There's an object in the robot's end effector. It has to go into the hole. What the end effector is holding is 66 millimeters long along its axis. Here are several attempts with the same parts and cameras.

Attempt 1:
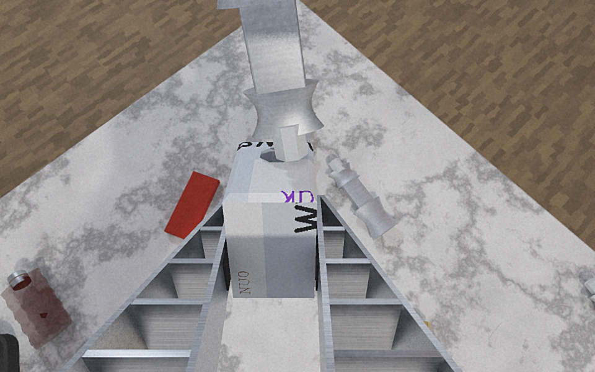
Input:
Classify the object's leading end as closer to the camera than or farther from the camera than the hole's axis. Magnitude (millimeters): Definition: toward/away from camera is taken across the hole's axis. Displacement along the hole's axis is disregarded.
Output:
closer, 1.3 mm
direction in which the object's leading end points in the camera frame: [0.14, 0.84, 0.52]

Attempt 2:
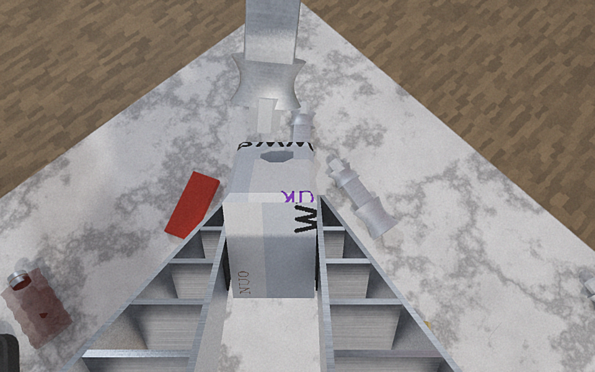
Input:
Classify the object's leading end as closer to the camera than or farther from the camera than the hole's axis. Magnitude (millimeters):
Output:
farther, 6.0 mm
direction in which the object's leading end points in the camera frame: [-0.11, 0.84, 0.53]

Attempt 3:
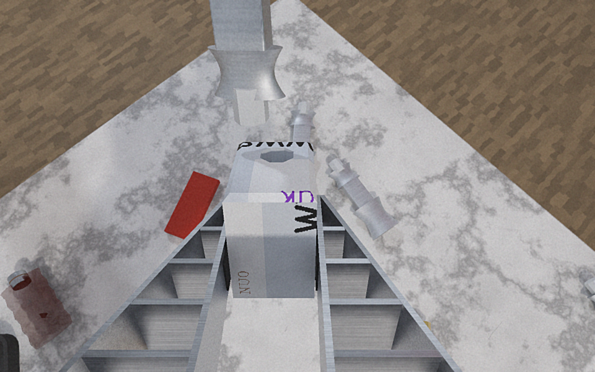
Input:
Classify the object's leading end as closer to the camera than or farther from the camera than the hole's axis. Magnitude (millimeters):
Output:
farther, 2.8 mm
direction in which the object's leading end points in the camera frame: [0.04, 0.85, 0.52]

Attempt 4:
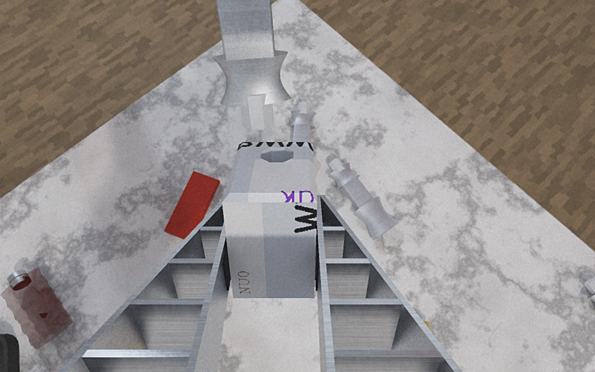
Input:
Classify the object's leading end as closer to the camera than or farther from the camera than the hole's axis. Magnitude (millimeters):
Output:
farther, 7.4 mm
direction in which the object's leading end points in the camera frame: [0.05, 0.84, 0.54]

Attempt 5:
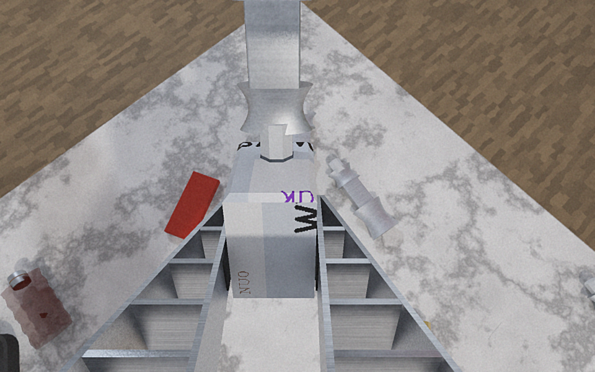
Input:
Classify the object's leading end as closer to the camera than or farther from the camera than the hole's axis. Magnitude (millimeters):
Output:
0.0 mm
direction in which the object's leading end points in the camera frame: [0.00, 0.86, 0.52]

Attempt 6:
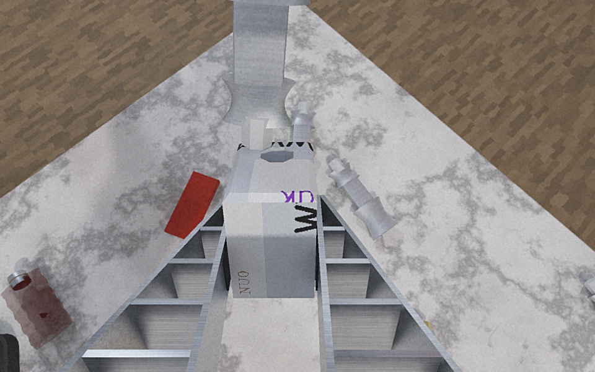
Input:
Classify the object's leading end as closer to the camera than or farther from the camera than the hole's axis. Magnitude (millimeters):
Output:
farther, 7.4 mm
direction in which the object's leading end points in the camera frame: [-0.09, 0.79, 0.61]

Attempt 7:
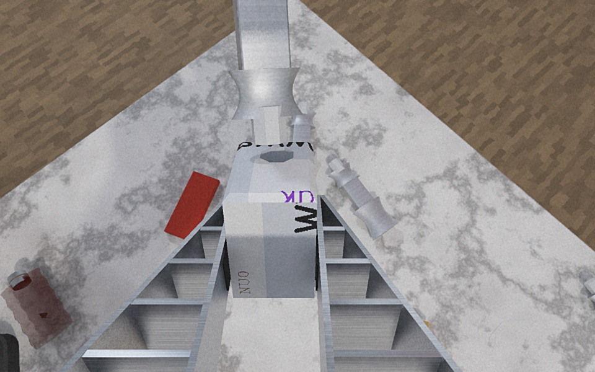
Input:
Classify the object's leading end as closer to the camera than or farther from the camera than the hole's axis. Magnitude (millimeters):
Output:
closer, 0.3 mm
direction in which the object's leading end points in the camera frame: [0.05, 0.97, 0.25]

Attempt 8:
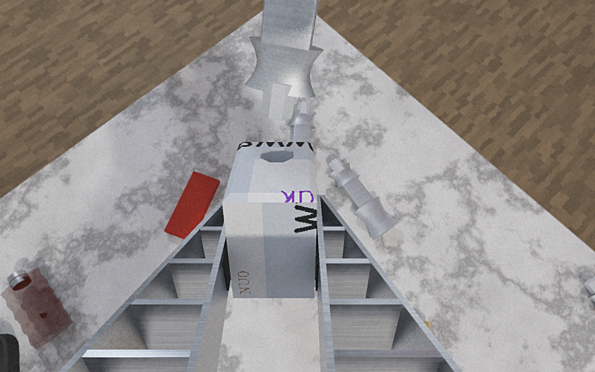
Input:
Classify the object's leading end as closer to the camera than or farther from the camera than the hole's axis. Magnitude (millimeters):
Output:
farther, 6.6 mm
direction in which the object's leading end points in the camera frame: [-0.15, 0.85, 0.50]
